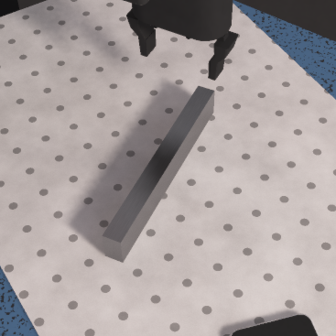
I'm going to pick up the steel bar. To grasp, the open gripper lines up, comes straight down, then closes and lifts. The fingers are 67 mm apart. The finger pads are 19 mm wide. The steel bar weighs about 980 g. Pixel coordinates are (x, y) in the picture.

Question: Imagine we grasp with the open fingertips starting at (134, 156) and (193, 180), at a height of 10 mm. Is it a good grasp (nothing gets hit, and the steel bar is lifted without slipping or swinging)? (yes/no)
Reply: yes
